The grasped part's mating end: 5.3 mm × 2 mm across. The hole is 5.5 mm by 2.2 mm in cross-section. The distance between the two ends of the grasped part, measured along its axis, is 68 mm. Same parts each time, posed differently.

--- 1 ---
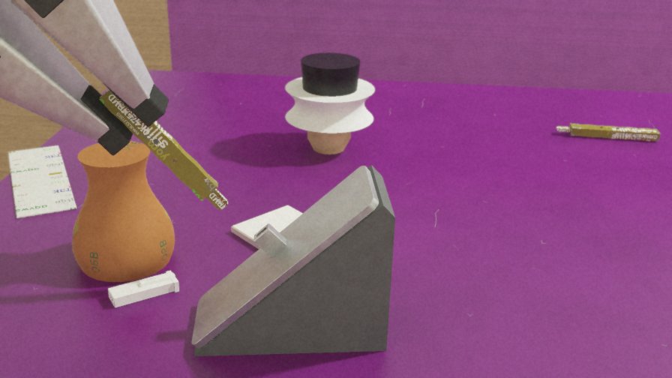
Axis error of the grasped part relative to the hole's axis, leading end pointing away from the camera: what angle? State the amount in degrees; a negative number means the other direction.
-1

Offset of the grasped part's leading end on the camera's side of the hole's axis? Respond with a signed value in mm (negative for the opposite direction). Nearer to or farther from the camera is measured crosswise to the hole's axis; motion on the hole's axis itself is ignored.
-34.3

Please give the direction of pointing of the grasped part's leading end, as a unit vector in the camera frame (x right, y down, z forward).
[0.63, 0.69, 0.36]

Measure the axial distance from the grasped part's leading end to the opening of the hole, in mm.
7.6 mm

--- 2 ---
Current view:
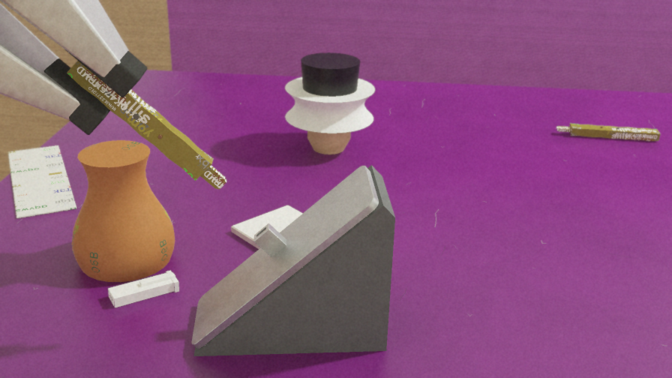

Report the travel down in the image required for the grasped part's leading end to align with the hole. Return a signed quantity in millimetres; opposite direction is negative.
3.2

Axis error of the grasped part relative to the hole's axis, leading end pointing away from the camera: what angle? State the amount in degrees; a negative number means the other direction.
-3

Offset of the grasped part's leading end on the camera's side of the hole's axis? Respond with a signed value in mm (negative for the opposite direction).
0.8

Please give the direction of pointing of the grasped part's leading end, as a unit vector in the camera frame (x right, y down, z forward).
[0.71, 0.63, 0.32]

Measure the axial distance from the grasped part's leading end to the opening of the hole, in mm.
24.3 mm

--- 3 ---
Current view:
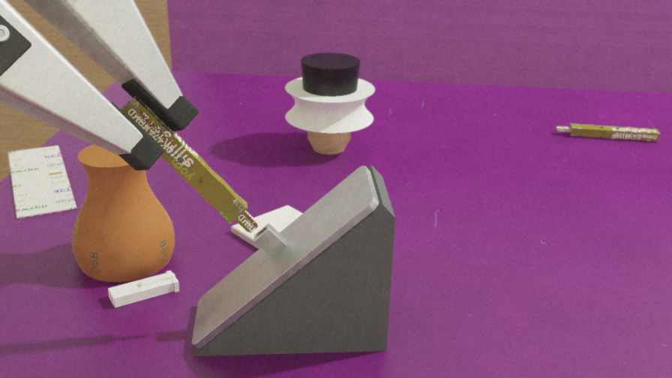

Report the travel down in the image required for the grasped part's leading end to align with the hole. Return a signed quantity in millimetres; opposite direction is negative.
-0.9

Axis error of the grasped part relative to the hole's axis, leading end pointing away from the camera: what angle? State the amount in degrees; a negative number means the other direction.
1

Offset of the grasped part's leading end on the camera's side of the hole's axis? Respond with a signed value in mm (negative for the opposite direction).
-1.8

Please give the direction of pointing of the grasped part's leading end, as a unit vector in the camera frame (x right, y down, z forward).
[0.63, 0.68, 0.38]

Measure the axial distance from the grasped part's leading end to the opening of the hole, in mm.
2.2 mm

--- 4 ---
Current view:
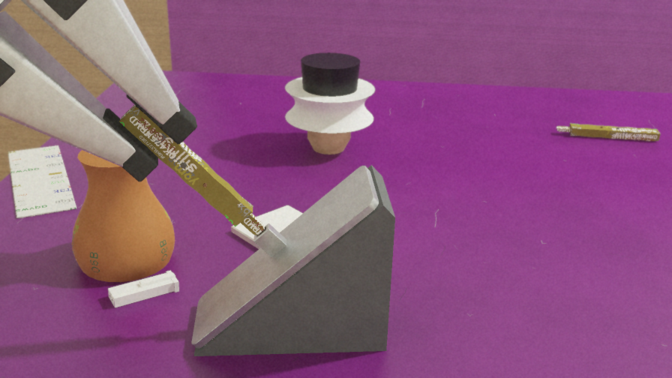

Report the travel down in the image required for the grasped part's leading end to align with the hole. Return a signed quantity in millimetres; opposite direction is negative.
0.0

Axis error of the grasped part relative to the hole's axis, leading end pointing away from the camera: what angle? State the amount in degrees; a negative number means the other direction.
0

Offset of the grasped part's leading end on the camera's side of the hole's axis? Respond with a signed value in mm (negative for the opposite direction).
0.0

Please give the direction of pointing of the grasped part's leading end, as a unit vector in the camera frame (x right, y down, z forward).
[0.66, 0.65, 0.37]

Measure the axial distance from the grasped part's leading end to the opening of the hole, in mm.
0.2 mm

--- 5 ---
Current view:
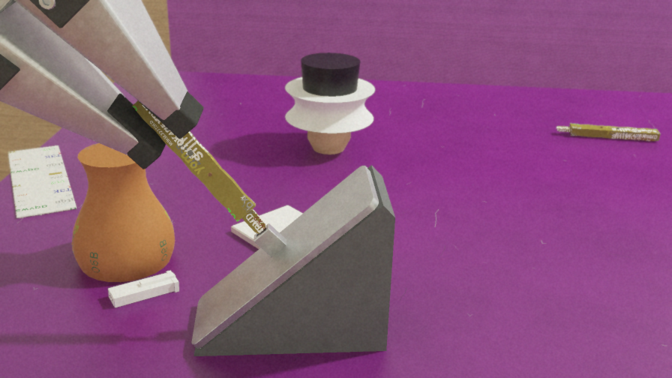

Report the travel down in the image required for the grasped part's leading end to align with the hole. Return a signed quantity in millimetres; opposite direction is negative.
0.9

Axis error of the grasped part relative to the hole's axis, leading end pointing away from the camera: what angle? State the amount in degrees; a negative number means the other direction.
-12

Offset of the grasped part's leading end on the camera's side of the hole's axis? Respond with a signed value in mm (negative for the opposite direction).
1.1

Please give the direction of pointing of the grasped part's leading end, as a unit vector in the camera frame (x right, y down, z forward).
[0.65, 0.74, 0.16]

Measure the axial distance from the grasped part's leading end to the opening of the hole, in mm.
0.4 mm

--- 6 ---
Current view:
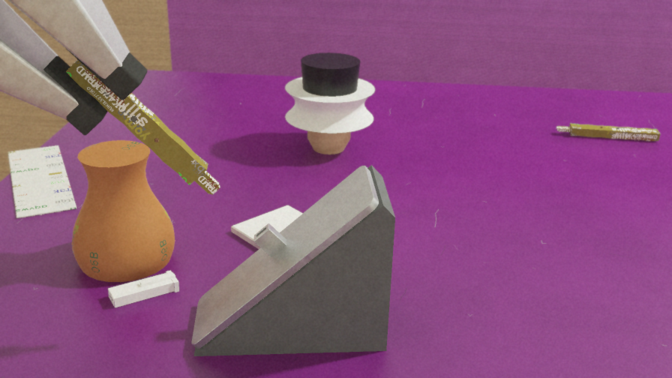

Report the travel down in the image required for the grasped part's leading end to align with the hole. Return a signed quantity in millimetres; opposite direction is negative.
0.0

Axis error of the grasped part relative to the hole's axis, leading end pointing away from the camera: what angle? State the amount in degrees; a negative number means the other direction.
0

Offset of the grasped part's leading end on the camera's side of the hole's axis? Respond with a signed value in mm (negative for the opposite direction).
0.0

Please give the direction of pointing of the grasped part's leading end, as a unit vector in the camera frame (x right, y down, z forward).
[0.65, 0.66, 0.37]

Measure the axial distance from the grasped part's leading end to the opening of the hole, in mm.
24.5 mm

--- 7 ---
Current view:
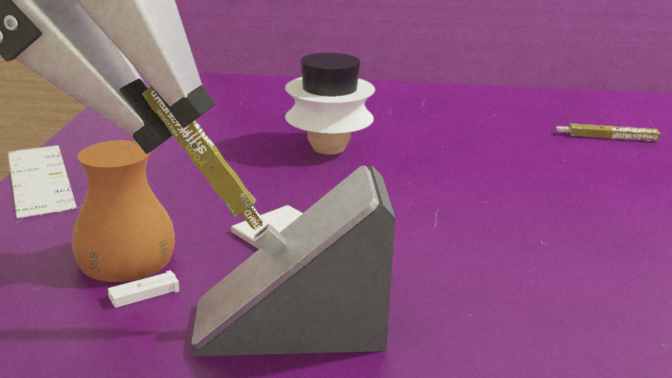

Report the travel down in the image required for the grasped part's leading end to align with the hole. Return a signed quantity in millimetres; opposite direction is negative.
1.1

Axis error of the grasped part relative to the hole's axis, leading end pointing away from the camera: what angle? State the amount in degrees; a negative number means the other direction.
-9

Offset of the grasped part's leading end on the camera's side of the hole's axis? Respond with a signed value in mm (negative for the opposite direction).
-2.8

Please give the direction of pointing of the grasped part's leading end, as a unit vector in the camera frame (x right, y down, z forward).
[0.57, 0.79, 0.20]

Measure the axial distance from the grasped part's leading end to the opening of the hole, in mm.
0.8 mm

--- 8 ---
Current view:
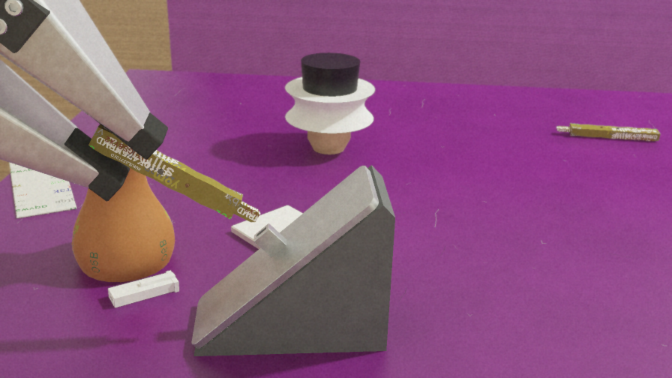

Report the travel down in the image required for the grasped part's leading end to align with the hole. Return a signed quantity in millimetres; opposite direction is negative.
3.2

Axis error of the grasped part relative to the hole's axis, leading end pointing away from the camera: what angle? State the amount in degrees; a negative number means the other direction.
-10

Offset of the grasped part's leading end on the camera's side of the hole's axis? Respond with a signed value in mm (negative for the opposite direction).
1.4

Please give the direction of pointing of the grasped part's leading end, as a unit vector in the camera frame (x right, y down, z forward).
[0.86, 0.46, 0.22]

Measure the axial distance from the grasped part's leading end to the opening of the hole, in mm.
5.4 mm
